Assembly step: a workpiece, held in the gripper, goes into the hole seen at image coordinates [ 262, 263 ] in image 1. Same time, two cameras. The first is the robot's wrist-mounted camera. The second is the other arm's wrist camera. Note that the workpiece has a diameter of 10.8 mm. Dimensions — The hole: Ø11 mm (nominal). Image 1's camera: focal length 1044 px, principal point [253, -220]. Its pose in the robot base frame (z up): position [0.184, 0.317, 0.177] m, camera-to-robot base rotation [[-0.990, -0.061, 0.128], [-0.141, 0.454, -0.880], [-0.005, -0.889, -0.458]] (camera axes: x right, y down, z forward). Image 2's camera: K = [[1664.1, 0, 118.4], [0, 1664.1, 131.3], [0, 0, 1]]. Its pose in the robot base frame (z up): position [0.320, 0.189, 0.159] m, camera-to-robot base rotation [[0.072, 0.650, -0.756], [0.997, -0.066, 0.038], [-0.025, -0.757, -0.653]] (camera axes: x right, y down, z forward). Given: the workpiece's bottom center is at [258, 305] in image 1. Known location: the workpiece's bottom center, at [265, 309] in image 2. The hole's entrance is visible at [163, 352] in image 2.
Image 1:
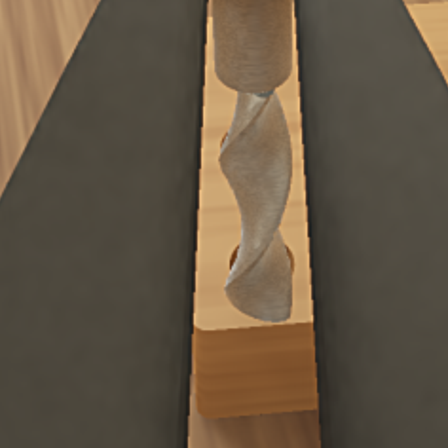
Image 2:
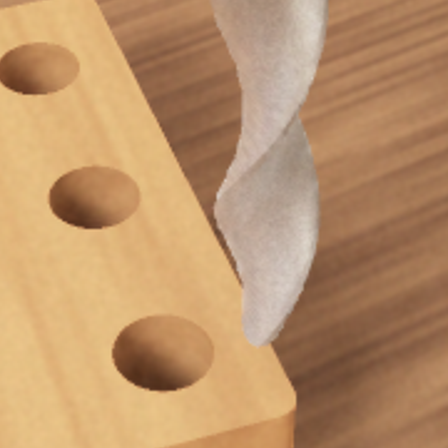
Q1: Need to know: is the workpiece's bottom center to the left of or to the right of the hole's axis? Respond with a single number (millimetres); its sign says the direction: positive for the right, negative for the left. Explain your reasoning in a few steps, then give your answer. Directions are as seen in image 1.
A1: Bottom at [258, 305], hole at [262, 263]
Gap along the axis ≈ 4.6 mm
Pushed straight in, it lands at [258, 324]
Its miss has a component of 3.4 px to the left
Scale that way ≈ 6.09 px/mm
Offset = 3.4 / 6.09 = 0.6 mm
Answer: -0.6

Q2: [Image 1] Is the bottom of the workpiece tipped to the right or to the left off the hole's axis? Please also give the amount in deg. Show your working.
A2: Bottom at [258, 305]
50 mm back along its center line: [253, 55]
If it were straight, that would be at [258, 62]
The difference has a component of 4.9 px to the left
At about 7.34 px/mm, that's 4.9 / 7.34 = 0.7 mm
Its upper end leans asin(0.7 / 50) = 1° that way, so its bottom points to the right
Answer: 1° right

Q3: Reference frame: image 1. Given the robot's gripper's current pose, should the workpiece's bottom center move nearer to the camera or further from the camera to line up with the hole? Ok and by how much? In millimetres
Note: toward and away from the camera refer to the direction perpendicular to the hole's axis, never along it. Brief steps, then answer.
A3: Image 1: bottom at [258, 305], hole at [262, 263]
Image 2: bottom at [265, 309], hole at [163, 352]
Let g be the gap along the axis, d the offset away from image 1's camera, and s the offset to the right in image 1
s ≈ -0.6 mm
In image 1 it looks -5.9 mm out along the axis: 0.61 g + 0.79 d = -5.9
In image 2 it looks 4.5 mm out along the axis: 0.66 g - 0.16 d + 0.73 s = 4.5
Solving: g = 4.8 mm, d = -11.2 mm
Answer: 11.2 mm further

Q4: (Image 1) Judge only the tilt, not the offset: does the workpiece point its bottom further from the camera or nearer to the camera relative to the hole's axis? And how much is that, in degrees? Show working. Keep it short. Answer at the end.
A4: Bottom at [258, 305]
50 mm back along its center line: [253, 55]
If it were straight, that would be at [258, 62]
The difference has a component of 7.0 px further from the camera
At about 5.1 px/mm, that's 7.0 / 5.1 = 1.4 mm
Its upper end leans asin(1.4 / 50) = 2° that way, so its bottom points nearer to the camera
Answer: 2° nearer
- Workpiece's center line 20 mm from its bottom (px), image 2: [267, 173]
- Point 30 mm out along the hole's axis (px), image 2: [160, 143]
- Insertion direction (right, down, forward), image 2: [0.03, 0.76, 0.65]
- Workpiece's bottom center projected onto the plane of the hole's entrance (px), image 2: [263, 338]
